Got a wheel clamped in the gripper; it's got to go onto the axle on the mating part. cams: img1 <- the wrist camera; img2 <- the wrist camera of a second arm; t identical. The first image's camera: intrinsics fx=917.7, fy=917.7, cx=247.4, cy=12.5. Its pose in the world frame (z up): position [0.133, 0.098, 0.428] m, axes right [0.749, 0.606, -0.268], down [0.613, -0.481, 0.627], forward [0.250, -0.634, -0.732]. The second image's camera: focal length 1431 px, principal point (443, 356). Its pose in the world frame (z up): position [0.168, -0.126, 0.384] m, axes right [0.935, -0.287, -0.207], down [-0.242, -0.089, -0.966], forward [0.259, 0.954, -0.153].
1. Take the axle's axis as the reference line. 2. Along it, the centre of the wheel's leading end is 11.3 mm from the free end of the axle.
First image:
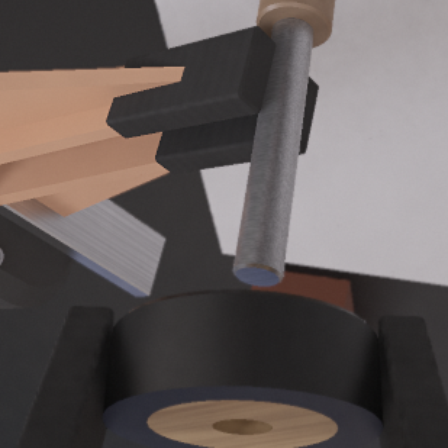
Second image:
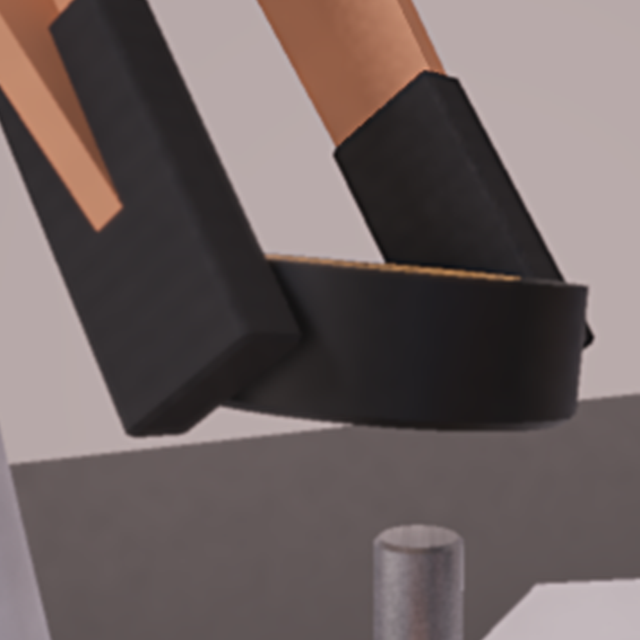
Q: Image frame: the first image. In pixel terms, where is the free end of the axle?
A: (257, 277)
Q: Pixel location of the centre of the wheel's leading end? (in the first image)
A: (245, 336)
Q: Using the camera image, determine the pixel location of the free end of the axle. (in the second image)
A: (418, 536)
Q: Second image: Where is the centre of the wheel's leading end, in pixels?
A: (365, 400)
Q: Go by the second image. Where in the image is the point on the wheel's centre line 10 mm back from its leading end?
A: (375, 286)
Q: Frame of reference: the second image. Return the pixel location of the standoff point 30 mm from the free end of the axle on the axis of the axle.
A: (421, 188)
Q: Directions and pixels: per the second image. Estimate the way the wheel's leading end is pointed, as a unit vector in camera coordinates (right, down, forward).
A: [-0.09, 0.99, 0.08]
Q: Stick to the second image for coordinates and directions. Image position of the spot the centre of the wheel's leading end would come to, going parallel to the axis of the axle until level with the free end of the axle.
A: (365, 525)
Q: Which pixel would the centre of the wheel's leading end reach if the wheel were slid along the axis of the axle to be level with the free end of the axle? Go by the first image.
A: (256, 260)
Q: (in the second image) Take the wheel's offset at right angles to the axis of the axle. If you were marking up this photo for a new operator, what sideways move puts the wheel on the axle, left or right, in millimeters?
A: Right, 4.7 mm
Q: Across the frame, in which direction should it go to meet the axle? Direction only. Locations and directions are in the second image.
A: right
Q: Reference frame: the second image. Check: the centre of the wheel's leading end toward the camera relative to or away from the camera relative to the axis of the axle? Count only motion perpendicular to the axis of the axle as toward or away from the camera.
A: Away
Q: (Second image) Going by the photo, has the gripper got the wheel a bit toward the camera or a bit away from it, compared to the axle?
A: A bit away from the camera, 3.5 mm.
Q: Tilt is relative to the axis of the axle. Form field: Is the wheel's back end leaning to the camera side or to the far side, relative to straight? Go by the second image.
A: The back end leans 4° to the far side.
